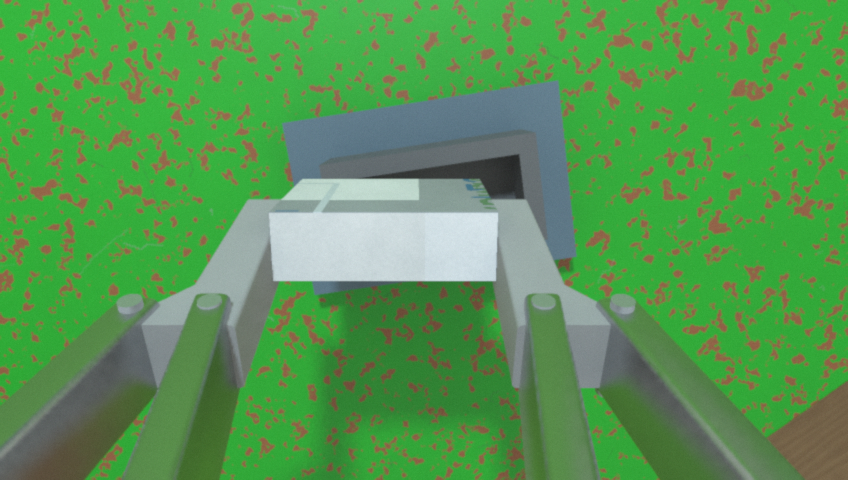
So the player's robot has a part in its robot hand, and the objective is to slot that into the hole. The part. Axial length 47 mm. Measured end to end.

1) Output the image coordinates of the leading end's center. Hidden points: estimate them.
(391, 206)
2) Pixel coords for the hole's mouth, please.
(434, 202)
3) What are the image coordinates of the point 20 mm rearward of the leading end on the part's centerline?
(388, 221)
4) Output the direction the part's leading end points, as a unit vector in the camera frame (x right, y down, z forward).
[0.00, -0.25, 0.97]
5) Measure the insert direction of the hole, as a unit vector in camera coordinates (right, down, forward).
[0.00, -0.20, 0.98]
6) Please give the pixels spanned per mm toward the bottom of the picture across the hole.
2.9
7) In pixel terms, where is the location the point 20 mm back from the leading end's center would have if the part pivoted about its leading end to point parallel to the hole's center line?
(388, 217)
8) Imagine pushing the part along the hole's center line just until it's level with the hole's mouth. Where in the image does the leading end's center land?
(393, 196)
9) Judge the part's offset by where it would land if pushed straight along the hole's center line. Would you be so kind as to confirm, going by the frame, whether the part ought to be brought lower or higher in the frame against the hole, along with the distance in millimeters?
Lower, 2.3 mm
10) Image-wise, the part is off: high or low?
High
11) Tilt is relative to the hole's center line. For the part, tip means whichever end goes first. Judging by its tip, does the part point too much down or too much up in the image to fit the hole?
up
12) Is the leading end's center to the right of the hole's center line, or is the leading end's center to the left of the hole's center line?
left
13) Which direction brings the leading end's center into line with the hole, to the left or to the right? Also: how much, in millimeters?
13.8 mm right
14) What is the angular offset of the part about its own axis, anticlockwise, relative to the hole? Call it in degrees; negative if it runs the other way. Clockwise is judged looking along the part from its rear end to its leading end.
-9
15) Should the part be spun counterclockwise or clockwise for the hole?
Counterclockwise
